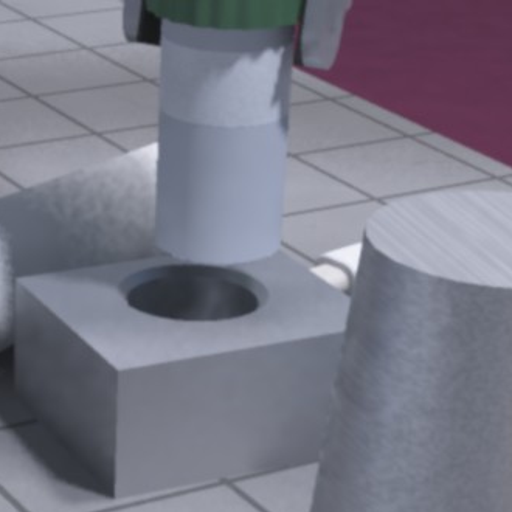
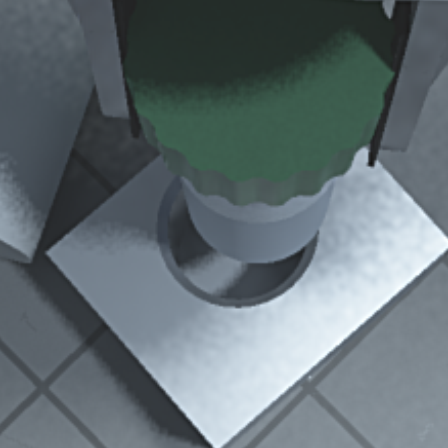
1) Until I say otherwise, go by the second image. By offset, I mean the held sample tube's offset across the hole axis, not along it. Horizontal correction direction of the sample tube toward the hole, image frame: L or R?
L

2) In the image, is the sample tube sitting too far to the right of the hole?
Yes

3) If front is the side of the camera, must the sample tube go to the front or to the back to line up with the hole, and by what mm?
To the front, 3.5 mm.
